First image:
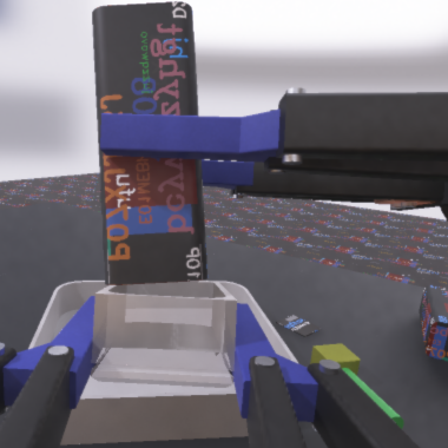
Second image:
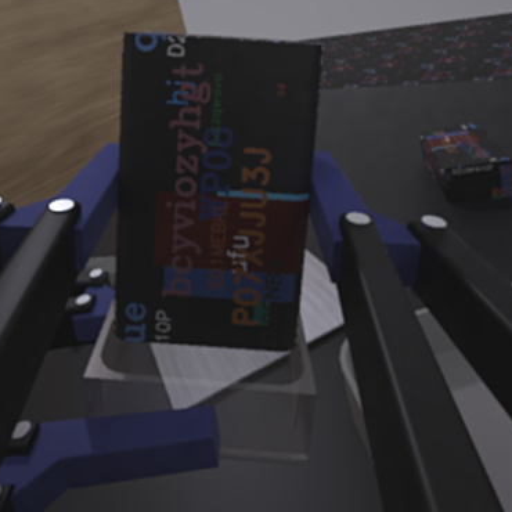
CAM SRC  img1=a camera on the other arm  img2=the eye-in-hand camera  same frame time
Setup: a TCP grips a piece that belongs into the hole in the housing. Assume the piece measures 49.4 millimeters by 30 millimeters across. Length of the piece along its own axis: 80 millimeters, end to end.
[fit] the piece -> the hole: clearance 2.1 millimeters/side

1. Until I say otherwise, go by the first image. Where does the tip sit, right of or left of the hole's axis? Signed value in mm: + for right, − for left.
-3
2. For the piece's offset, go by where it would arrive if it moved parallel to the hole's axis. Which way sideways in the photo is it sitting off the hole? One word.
left
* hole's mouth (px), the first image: (169,286)
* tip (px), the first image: (160,276)
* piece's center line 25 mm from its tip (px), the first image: (156,203)
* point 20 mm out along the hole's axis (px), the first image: (172,227)
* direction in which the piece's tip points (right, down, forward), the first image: [0.05, 1.00, -0.02]
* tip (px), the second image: (207,312)
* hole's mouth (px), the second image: (204,329)
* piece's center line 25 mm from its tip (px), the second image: (212,231)
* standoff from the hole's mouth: 3 mm
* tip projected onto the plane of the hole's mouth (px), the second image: (206,322)
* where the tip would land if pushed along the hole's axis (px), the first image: (159,285)
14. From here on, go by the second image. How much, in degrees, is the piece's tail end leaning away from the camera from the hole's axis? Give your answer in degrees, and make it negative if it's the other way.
6
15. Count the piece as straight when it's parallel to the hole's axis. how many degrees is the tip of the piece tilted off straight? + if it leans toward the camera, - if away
+6°
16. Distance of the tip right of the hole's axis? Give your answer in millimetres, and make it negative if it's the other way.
0
